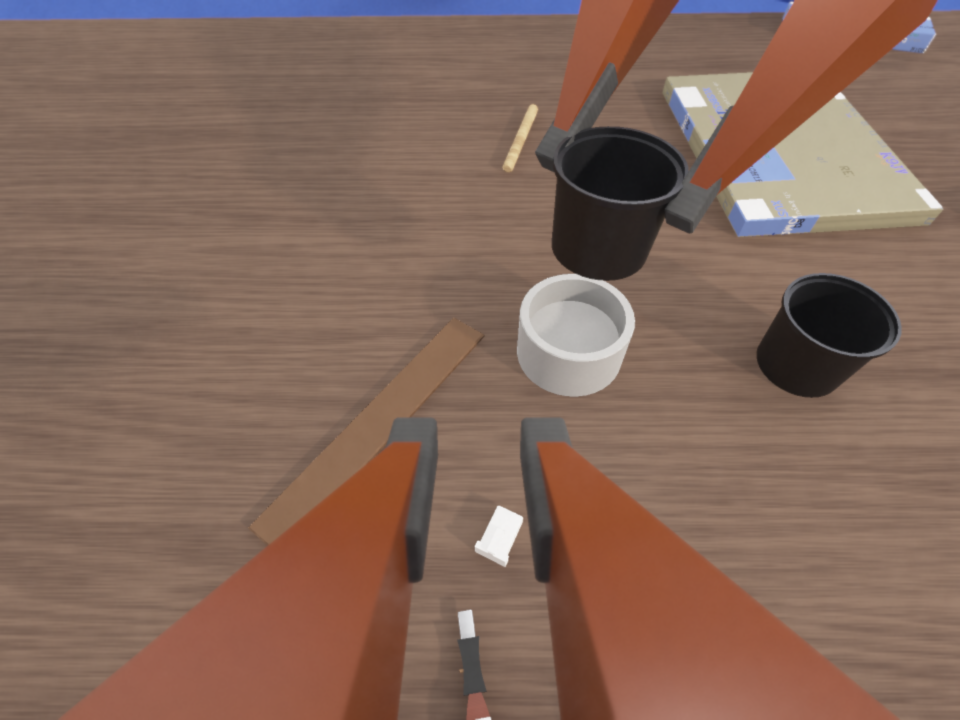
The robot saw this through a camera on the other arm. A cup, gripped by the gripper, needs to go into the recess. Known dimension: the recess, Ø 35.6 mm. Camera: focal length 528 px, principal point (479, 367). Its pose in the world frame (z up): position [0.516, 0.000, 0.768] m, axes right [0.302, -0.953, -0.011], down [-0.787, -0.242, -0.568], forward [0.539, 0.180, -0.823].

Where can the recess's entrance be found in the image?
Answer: (577, 314)

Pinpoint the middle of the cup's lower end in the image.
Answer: (599, 247)

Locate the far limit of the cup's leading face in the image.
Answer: (605, 217)

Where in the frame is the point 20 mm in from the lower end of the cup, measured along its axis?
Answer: (612, 195)

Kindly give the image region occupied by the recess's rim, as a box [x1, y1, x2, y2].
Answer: [529, 279, 626, 353]

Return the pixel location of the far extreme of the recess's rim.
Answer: (584, 280)

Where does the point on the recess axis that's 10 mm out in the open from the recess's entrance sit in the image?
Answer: (581, 295)

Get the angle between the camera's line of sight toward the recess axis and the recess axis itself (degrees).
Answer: 41.3

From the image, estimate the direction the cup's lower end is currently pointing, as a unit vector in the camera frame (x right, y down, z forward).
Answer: [-0.01, 0.59, 0.81]

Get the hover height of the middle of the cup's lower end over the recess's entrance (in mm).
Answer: 27.5

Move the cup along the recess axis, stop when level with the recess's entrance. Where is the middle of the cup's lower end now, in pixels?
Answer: (586, 302)

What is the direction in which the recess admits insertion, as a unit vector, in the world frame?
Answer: [0.00, 0.00, -1.00]

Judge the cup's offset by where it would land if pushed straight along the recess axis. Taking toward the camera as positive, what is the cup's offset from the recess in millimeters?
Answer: -6.6 mm

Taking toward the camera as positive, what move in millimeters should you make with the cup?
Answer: 6.6 mm

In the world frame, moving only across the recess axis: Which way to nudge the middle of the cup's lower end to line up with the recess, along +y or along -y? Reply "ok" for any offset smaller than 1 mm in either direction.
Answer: +y

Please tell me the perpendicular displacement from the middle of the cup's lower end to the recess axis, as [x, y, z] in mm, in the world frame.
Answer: [-6.7, 2.0, 0.0]

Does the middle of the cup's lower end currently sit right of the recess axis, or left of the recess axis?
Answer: Right

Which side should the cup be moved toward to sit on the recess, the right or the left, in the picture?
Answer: left

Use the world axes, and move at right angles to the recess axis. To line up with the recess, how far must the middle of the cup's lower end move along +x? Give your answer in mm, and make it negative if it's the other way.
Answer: -6.7

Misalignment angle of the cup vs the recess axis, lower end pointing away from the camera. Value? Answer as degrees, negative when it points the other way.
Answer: -1.9
